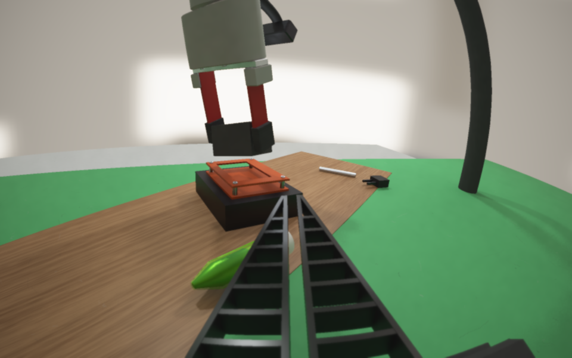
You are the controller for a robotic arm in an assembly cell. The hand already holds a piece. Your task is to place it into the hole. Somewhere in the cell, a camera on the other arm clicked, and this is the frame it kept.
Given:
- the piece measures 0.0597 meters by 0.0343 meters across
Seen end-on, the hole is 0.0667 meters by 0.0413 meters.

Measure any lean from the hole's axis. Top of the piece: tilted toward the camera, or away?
Away

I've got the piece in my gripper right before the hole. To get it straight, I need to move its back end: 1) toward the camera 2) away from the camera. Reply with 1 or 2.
1

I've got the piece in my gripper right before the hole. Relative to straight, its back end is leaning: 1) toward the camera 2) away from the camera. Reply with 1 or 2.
2

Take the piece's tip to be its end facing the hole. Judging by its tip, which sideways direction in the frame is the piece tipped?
Right
